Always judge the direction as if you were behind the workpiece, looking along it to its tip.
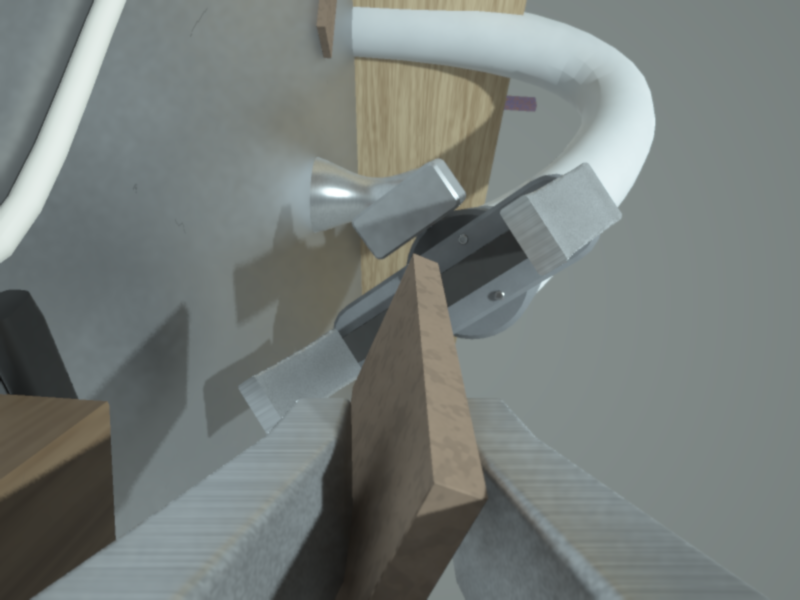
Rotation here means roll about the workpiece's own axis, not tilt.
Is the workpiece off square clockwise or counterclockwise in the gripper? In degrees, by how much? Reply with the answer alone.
23 degrees clockwise
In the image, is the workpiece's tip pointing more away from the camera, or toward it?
Away
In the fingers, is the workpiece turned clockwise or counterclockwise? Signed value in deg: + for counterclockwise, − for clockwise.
-23
